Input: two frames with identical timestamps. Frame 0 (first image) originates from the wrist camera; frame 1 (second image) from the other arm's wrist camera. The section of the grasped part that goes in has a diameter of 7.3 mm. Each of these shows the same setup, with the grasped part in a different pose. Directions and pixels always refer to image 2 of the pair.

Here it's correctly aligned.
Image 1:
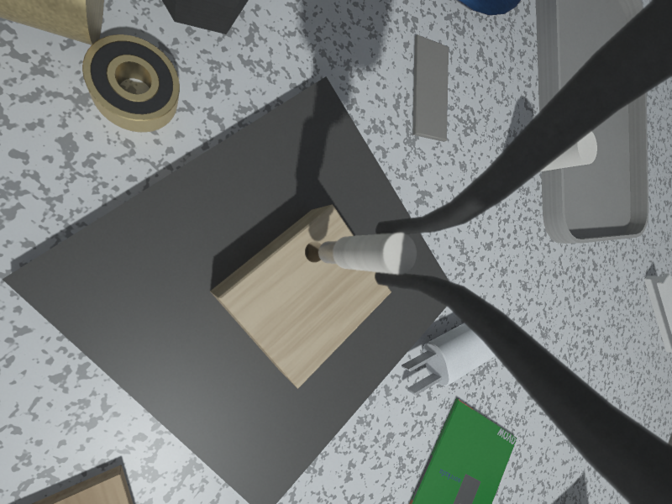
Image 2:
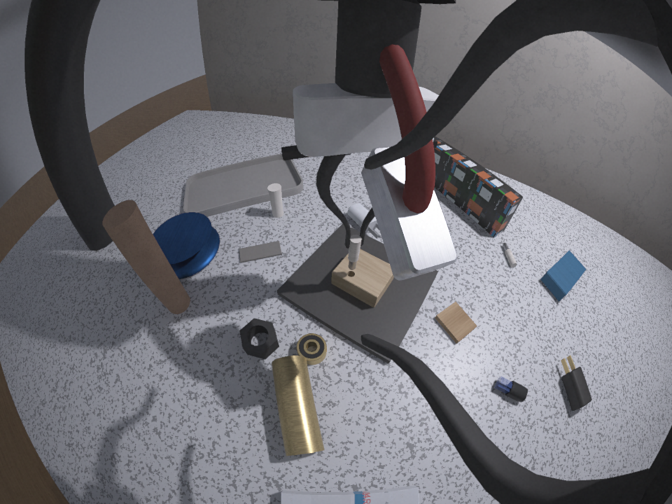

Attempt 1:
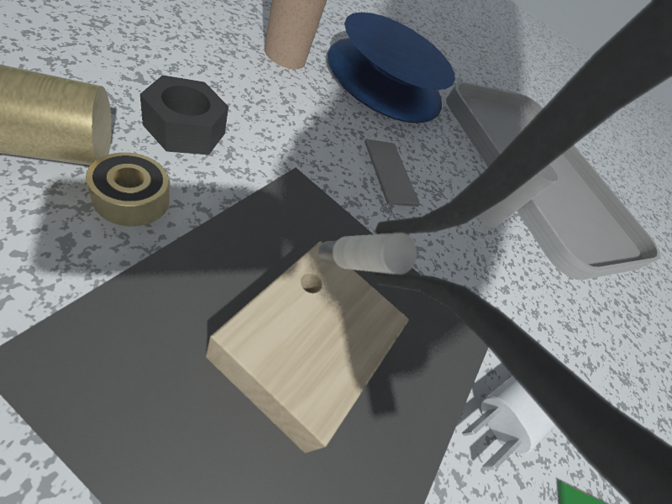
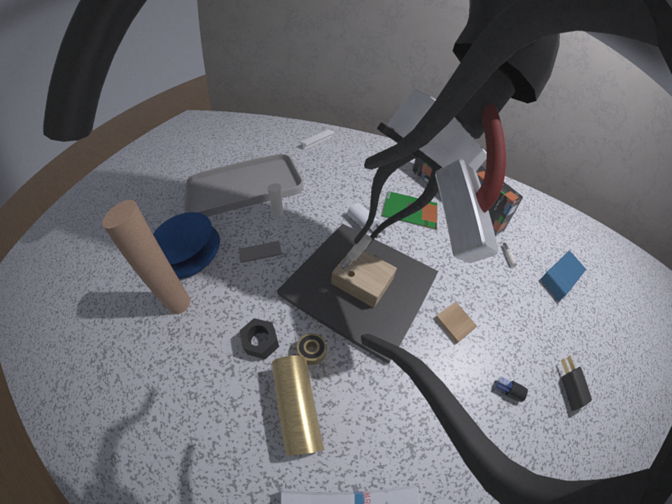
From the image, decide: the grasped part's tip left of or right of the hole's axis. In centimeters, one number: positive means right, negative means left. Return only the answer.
-0.83

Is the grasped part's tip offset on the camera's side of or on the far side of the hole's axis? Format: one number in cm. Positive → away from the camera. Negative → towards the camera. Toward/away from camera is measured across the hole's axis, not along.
+0.08

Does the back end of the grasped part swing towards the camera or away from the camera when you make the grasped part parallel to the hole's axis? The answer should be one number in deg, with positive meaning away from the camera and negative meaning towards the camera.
-17

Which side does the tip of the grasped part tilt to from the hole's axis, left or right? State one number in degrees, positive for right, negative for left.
-28
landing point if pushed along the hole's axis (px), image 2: (342, 272)

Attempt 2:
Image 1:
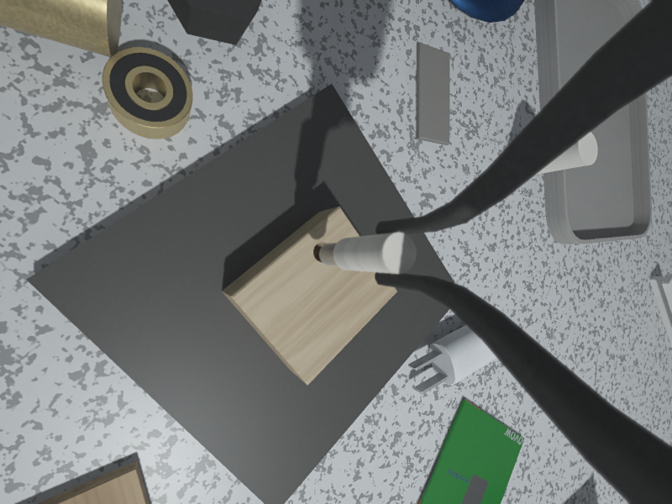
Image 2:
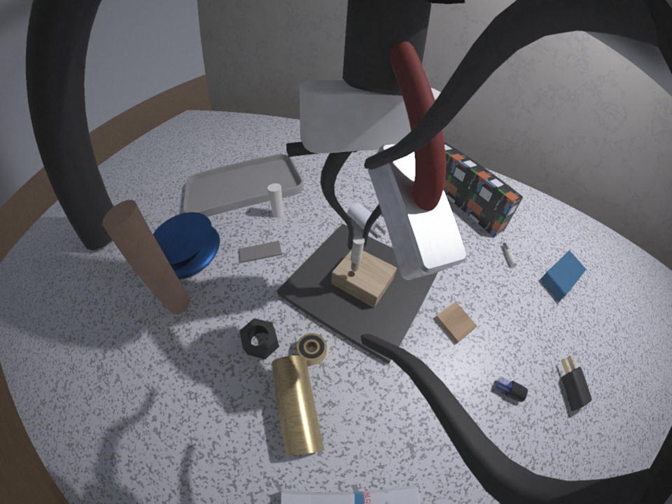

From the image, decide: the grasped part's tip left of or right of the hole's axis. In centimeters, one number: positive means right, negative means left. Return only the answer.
+0.25

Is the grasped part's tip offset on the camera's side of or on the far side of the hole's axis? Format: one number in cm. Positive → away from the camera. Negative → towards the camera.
-0.31

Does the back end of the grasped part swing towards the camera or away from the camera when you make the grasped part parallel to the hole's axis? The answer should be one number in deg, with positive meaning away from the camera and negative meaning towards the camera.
0

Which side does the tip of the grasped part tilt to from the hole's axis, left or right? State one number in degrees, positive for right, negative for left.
0
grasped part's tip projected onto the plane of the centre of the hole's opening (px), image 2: (353, 276)

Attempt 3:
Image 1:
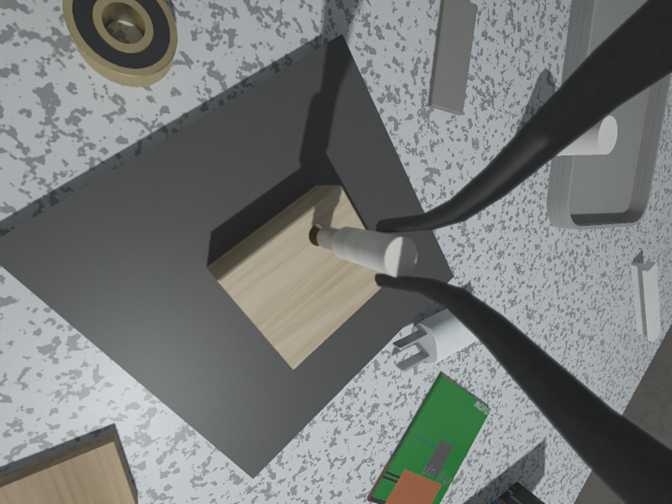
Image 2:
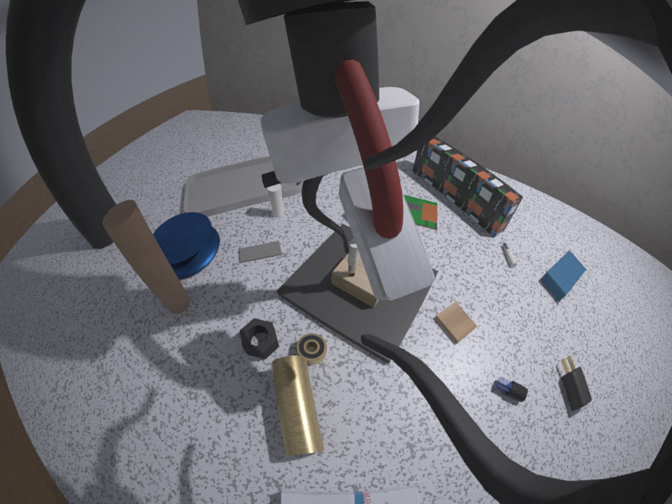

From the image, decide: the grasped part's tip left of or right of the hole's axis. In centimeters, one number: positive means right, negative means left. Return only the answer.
0.00

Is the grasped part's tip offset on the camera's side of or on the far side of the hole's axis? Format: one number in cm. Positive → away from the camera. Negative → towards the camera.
0.00

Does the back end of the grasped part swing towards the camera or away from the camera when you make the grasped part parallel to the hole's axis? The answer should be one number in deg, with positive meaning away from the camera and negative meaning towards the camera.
0

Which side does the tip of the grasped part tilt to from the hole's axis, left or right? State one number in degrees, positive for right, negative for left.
0
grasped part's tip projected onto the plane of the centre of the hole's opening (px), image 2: (351, 273)

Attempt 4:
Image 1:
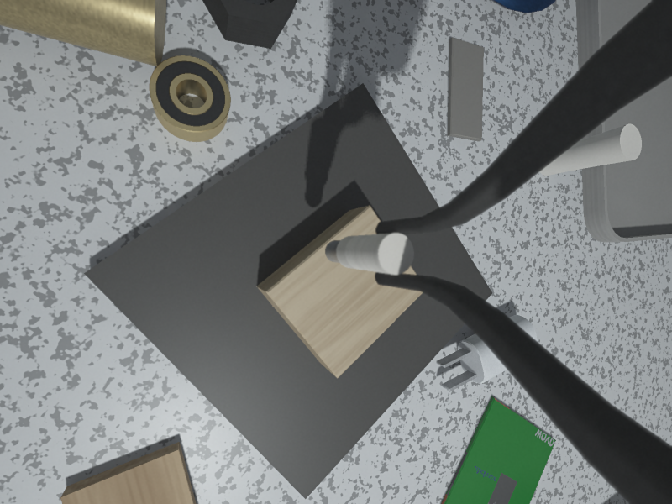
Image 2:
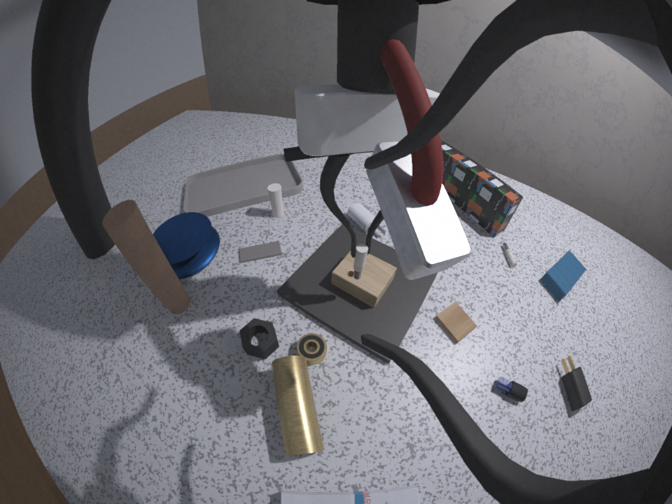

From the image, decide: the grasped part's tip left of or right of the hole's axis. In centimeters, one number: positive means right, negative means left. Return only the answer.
+0.60

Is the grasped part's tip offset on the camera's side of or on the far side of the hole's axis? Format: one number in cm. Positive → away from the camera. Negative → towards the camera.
-1.09

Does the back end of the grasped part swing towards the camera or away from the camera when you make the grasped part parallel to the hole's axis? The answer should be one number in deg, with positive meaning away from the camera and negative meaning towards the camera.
0

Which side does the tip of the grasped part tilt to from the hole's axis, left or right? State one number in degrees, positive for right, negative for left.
-1
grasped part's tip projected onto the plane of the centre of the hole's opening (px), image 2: (355, 283)

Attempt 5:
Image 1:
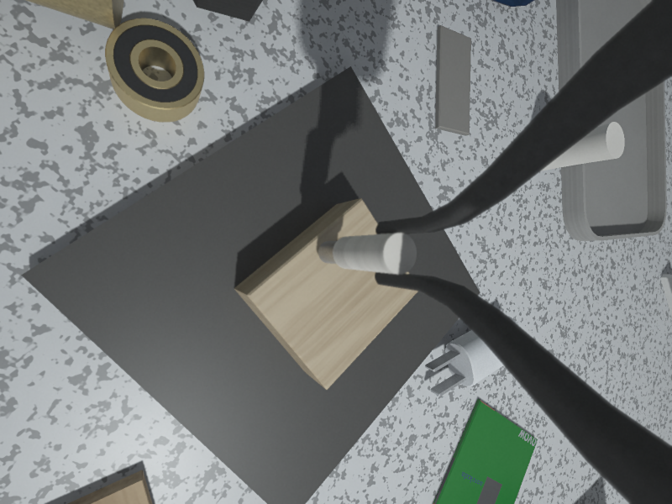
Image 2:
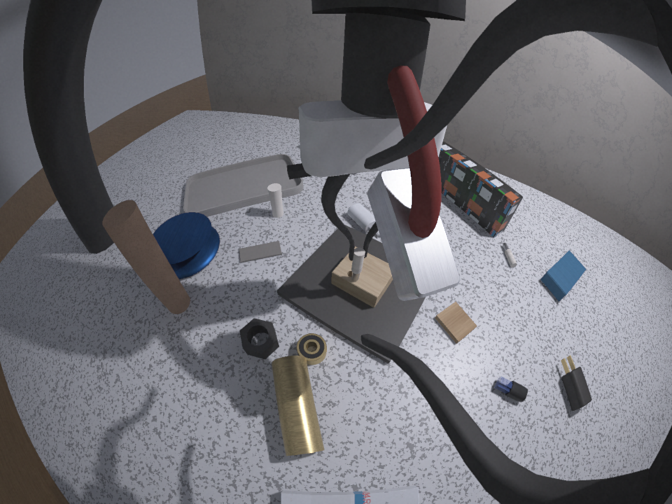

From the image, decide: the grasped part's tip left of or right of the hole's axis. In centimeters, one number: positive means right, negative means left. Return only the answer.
+0.46

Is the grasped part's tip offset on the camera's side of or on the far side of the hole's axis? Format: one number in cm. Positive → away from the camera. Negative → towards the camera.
-0.55

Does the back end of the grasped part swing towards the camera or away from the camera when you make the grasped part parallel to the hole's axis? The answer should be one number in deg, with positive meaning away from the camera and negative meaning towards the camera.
0

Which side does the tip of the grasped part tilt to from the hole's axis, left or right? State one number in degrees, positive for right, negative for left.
0
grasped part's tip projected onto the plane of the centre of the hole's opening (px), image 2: (355, 279)
